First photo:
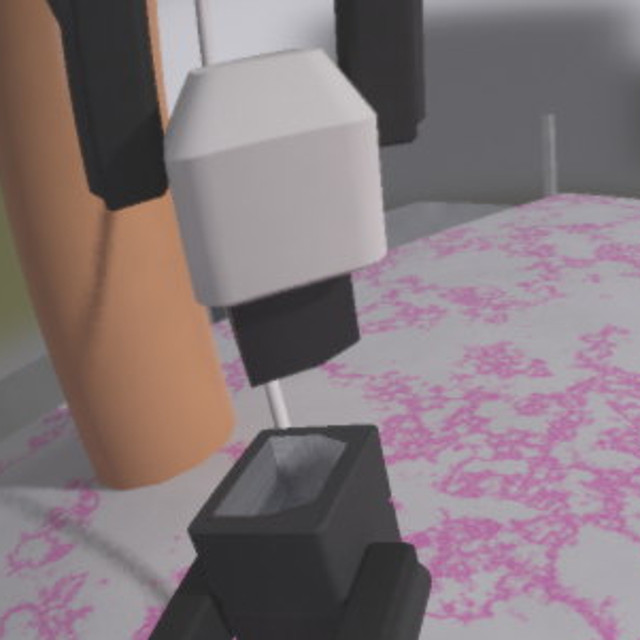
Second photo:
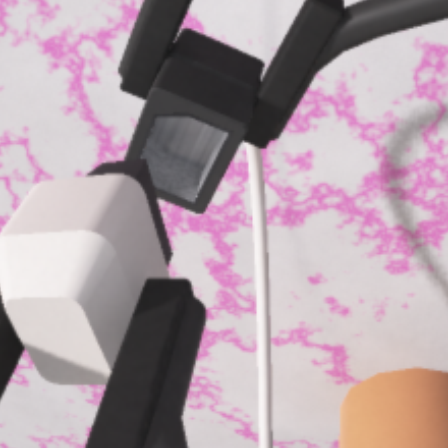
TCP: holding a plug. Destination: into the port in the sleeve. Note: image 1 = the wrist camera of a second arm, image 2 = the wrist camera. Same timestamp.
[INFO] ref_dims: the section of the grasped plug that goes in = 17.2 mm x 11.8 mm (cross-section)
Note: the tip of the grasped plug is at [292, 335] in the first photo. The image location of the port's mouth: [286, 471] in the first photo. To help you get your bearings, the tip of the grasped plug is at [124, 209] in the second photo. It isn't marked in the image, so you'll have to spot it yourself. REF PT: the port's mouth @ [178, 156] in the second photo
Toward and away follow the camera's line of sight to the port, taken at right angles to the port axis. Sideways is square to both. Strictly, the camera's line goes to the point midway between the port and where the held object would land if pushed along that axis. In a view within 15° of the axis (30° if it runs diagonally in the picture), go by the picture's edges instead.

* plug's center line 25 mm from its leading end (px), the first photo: [254, 96]
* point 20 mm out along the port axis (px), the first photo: [245, 310]
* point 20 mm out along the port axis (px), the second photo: [149, 237]
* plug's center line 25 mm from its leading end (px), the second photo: [68, 323]
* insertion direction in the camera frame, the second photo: [0.01, -0.71, 0.71]
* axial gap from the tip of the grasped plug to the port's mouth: 16.8 mm
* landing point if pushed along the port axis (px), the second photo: [151, 144]
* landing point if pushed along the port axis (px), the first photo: [324, 471]

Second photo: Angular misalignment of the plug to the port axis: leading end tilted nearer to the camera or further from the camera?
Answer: further

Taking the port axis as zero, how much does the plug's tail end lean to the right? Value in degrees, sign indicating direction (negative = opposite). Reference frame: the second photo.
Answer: -4

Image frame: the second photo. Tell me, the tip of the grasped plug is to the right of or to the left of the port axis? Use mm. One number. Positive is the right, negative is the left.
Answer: -5.1

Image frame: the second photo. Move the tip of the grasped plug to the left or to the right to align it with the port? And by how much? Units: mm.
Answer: right, 5.1 mm

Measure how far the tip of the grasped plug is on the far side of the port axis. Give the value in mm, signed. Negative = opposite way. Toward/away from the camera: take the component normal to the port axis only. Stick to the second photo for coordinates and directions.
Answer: -0.3

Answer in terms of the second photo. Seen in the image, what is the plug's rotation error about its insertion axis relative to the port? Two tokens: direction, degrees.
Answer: anticlockwise 33

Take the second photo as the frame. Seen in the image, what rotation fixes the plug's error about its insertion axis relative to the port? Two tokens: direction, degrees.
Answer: clockwise 33

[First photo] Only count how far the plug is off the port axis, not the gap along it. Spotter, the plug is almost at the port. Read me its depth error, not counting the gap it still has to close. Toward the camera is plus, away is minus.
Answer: +2.6 mm
